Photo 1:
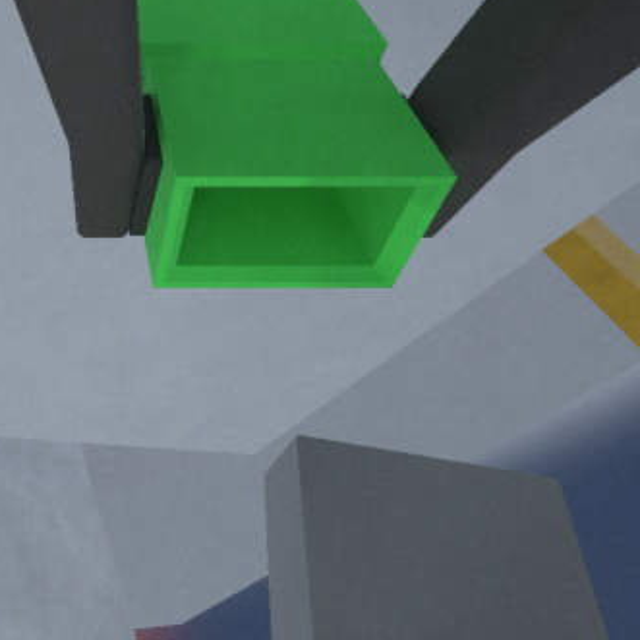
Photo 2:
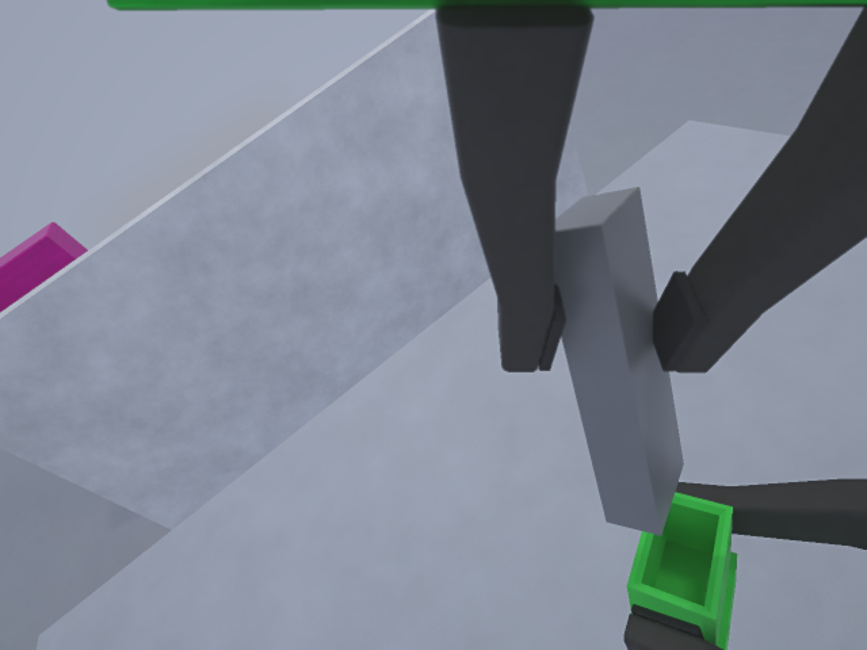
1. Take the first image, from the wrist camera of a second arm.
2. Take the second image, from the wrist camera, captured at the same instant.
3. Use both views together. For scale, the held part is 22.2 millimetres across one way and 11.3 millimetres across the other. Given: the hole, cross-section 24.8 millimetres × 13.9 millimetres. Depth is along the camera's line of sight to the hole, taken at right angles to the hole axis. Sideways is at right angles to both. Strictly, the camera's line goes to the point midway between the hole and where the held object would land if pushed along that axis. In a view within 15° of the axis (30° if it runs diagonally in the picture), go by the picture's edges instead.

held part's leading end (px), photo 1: (398, 474)
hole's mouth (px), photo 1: (292, 237)
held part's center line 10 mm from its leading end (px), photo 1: (418, 594)
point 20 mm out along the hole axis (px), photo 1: (353, 393)
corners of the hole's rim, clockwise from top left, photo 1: (196, 194), (422, 194), (378, 274), (177, 274)
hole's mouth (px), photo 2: (681, 545)
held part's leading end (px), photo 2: (646, 492)
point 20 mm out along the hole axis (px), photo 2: (678, 498)
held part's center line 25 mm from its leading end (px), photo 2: (628, 401)
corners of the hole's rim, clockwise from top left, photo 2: (662, 497), (719, 512), (704, 603), (640, 580)
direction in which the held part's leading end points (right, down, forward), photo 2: [0.31, 0.89, 0.35]
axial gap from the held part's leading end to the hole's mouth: 25.3 mm
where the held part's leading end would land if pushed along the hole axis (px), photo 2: (653, 552)
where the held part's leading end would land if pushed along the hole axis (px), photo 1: (315, 268)

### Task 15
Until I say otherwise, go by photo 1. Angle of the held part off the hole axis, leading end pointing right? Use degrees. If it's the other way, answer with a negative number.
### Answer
+12

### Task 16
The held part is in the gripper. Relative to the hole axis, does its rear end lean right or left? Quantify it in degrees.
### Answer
left, 12°

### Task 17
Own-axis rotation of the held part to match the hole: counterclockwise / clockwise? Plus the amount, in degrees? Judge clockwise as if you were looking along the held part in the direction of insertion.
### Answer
0°

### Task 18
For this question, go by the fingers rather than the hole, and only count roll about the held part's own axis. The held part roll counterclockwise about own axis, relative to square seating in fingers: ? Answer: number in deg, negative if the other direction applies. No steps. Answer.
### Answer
-35

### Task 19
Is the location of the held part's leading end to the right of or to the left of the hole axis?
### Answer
right

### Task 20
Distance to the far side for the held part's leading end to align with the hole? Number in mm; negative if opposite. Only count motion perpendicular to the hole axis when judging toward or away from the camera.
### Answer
-7.0

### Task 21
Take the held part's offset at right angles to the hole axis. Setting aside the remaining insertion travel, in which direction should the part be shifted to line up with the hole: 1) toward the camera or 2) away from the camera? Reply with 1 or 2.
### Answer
1

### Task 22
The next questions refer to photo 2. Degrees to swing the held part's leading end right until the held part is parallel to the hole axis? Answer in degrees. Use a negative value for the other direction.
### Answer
-4

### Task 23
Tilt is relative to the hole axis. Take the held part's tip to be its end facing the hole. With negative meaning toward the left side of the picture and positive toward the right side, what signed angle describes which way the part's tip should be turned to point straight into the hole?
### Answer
-4°
